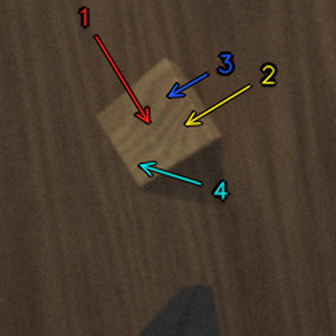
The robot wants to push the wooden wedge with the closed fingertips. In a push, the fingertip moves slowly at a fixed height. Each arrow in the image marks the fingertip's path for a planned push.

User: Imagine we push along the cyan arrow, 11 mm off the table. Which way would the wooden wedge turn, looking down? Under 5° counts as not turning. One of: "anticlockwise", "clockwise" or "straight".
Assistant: clockwise
